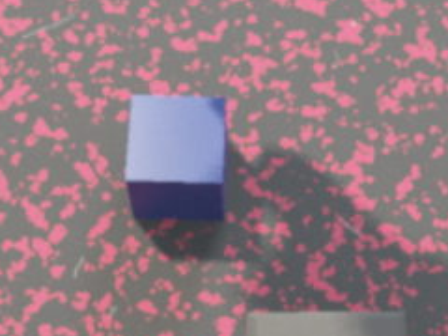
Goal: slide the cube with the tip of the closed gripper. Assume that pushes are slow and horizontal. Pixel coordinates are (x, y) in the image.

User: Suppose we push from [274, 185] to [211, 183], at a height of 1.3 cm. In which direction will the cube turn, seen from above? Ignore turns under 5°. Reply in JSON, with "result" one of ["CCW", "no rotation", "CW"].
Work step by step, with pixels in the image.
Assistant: In the image, it goes mostly left.
The center of mass is at [178, 158]. Projected to the push's height, it's at [179, 162].
The push's line passes below the center of mass.
Pushing left, below the center of mass, turns it clockwise.
Answer: {"result": "CW"}
